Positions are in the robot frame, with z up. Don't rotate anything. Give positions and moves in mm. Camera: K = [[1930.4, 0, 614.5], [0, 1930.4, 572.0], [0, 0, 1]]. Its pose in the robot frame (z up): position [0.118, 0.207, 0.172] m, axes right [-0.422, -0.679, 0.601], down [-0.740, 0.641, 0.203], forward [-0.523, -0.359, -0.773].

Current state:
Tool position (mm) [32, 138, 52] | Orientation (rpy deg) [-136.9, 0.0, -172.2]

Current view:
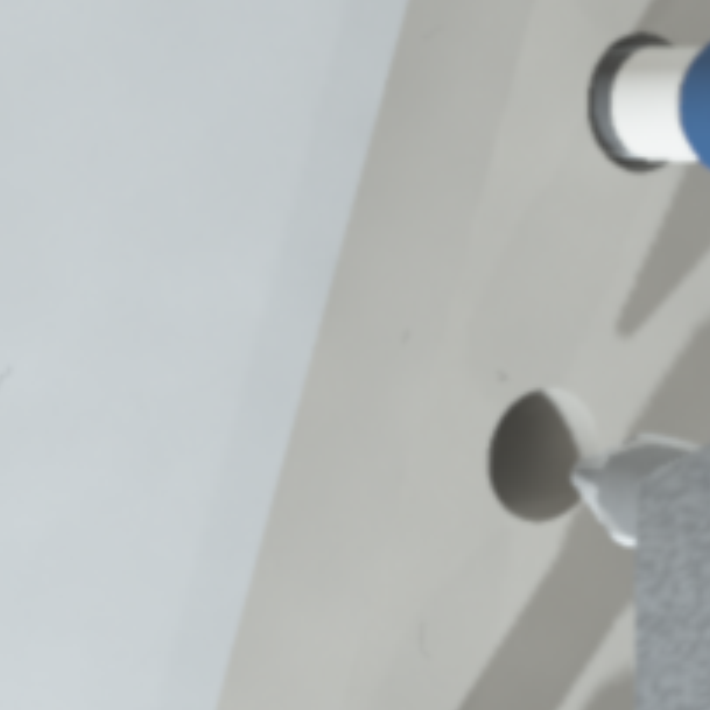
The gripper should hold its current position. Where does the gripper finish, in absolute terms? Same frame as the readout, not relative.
[32, 138, 52]

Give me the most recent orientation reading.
[-136.9, 0.0, -172.2]

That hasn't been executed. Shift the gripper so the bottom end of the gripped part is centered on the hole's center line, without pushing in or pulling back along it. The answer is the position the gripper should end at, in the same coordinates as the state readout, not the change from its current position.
[32, 137, 52]
